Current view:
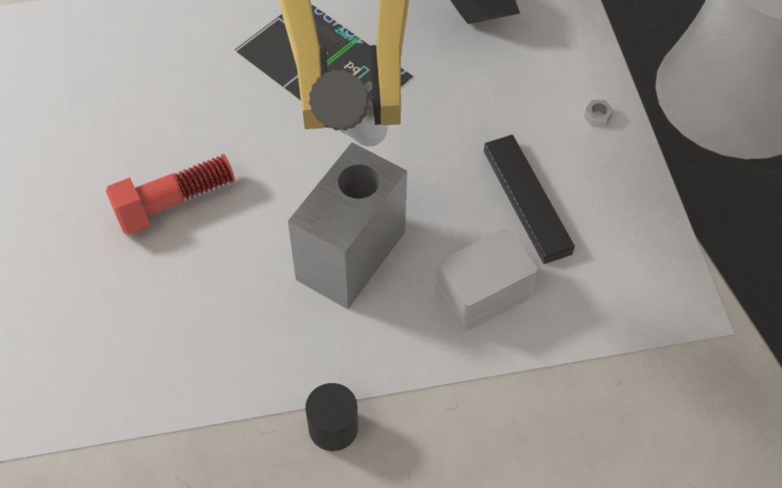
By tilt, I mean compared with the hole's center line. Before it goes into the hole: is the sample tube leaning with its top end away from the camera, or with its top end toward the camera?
toward
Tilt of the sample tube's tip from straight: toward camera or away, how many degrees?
Away, 32°
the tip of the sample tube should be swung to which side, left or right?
left
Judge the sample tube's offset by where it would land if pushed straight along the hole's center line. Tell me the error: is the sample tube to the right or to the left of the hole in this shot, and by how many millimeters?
To the right, 5.3 millimeters
